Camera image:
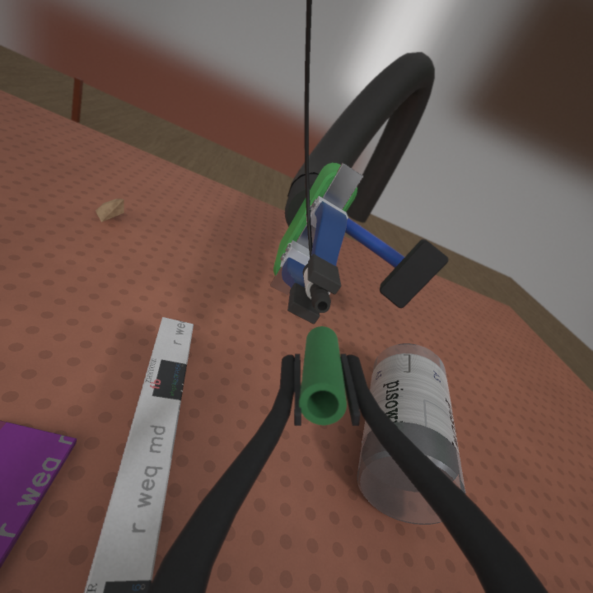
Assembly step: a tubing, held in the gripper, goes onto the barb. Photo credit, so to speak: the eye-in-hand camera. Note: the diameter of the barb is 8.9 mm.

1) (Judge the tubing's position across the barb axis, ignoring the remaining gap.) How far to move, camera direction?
12.5 mm toward the camera.
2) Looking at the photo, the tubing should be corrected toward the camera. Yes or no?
Yes
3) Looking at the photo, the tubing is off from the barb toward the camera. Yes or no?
No
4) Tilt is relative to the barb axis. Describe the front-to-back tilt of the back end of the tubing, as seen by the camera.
Leaning toward the camera
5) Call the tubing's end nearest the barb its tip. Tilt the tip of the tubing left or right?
Left
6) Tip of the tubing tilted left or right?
Right
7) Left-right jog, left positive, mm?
-3.7 mm
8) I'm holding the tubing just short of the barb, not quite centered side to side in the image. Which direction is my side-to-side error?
Leftward.
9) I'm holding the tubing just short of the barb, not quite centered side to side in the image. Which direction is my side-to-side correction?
Rightward.
